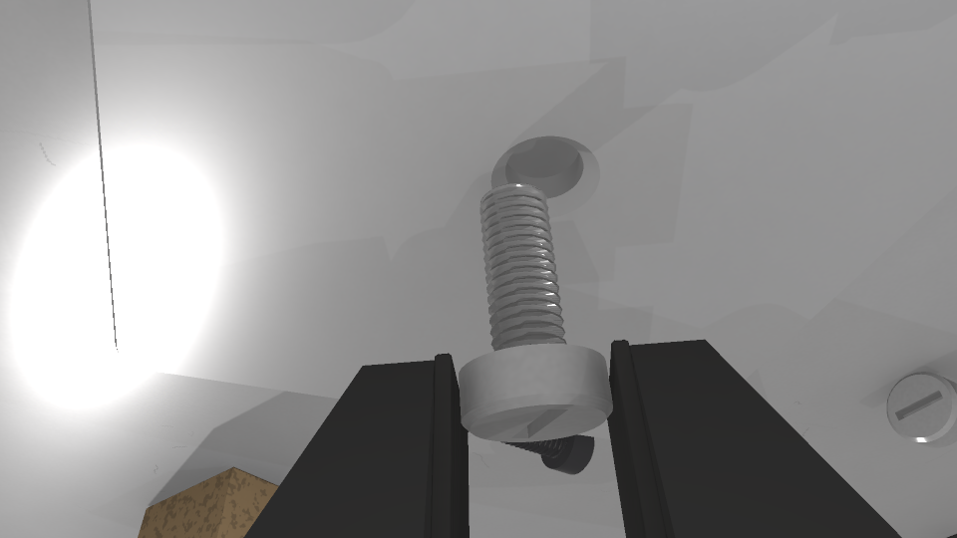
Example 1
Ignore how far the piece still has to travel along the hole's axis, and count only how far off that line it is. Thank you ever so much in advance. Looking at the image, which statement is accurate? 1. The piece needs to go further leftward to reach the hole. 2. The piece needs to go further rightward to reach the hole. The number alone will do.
2
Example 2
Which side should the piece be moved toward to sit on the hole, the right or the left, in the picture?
right
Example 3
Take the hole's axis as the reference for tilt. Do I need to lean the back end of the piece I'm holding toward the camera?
Yes.
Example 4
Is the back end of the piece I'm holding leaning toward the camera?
No.
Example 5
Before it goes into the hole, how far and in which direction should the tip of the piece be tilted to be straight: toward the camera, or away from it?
15° away from the camera
